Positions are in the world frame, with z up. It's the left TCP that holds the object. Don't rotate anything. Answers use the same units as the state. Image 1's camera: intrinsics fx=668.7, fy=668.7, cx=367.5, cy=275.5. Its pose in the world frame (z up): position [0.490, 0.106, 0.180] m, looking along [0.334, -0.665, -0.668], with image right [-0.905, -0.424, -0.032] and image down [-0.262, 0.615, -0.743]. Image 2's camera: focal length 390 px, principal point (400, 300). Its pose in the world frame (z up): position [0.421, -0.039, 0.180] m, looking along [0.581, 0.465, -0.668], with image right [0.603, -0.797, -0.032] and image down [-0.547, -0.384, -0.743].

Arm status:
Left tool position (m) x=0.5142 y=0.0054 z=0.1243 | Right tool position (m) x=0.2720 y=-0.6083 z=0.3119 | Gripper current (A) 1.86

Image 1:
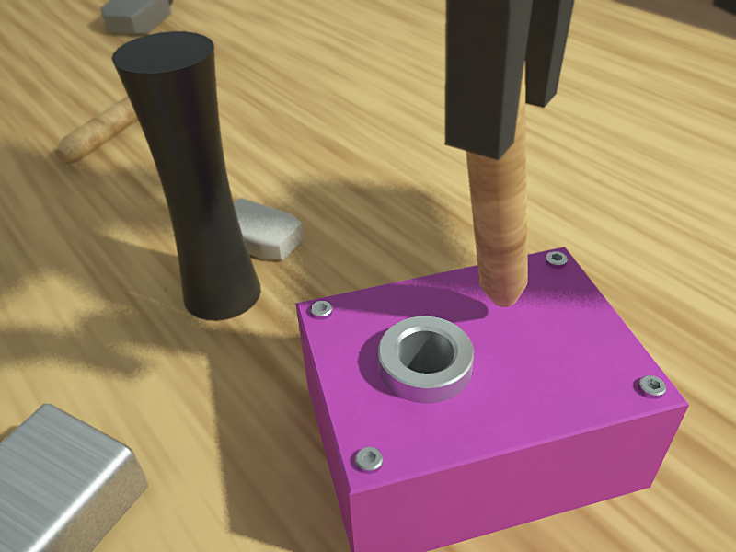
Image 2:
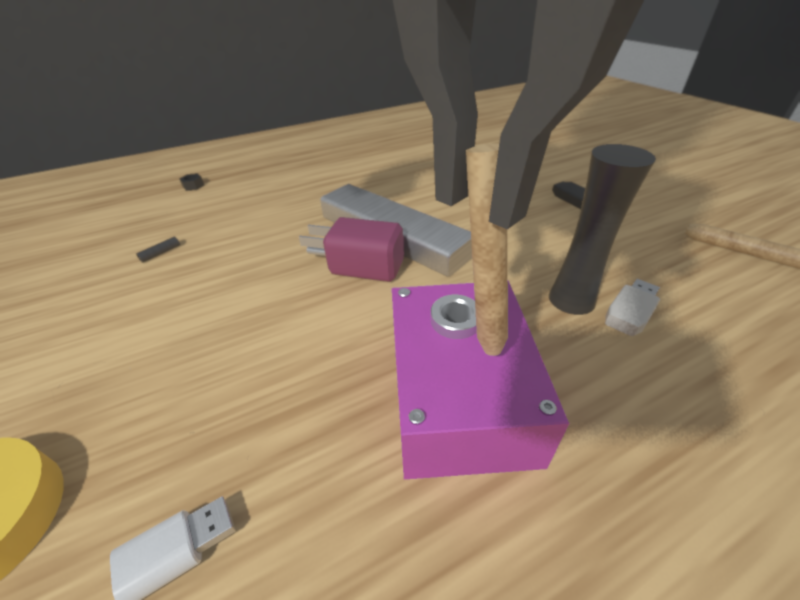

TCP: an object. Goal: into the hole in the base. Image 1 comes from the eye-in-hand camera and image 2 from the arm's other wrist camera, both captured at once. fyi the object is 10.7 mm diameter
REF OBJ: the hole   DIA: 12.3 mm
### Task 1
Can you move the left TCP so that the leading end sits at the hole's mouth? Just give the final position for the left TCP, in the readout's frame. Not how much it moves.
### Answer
x=0.5252 y=0.0270 z=0.1235
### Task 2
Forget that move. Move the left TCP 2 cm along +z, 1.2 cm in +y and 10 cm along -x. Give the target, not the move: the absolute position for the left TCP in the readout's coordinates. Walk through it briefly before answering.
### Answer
Now at x=0.5142 y=0.0054 z=0.1243
Move by x=-0.1000 y=0.0120 z=0.0200
x: 0.5142 - 0.1000 = 0.4142
y: 0.0054 + 0.0120 = 0.0174
z: 0.1243 + 0.0200 = 0.1443
Answer: x=0.4142 y=0.0174 z=0.1443
